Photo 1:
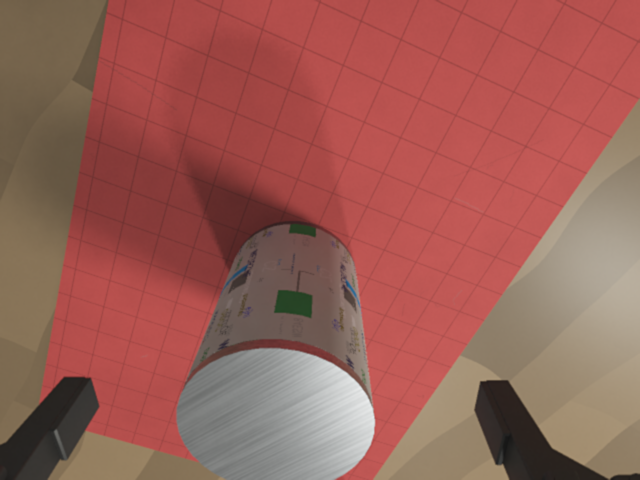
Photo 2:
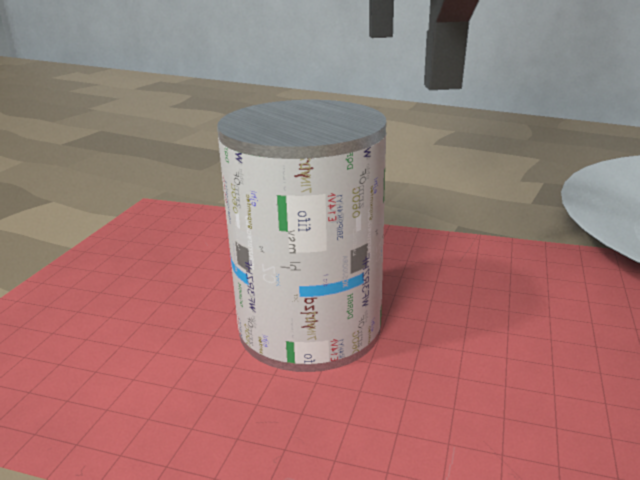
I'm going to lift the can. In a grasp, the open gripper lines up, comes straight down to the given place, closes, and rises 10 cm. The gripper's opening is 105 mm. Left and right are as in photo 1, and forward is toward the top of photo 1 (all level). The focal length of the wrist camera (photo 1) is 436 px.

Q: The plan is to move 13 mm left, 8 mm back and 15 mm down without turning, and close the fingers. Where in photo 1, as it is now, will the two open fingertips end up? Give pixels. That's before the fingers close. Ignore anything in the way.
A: (83, 372) and (415, 375)

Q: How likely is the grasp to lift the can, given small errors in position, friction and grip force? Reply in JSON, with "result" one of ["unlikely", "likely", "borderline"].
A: {"result": "unlikely"}

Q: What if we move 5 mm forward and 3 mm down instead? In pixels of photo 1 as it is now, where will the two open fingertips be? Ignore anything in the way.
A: (97, 368) and (475, 371)

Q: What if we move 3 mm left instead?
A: (84, 391) and (464, 394)

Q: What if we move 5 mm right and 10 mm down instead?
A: (129, 367) and (484, 370)

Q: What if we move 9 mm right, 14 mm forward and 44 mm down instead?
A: (171, 269) and (469, 270)
